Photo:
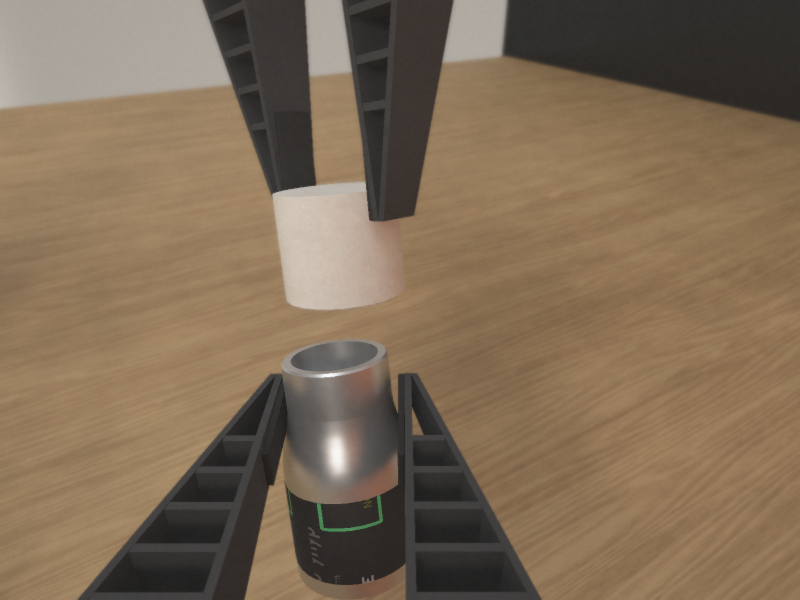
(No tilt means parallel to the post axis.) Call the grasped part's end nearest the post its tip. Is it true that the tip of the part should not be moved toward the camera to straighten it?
No
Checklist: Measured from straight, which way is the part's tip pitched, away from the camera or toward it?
The tip is pitched 2° away from the camera.
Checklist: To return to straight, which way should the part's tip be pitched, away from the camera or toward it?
The tip should be pitched 2° toward the camera.
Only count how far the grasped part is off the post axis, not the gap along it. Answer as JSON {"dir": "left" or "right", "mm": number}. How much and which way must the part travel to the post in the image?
{"dir": "left", "mm": 4.6}
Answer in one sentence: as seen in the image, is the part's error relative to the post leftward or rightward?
Its error is rightward.
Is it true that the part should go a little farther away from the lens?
No
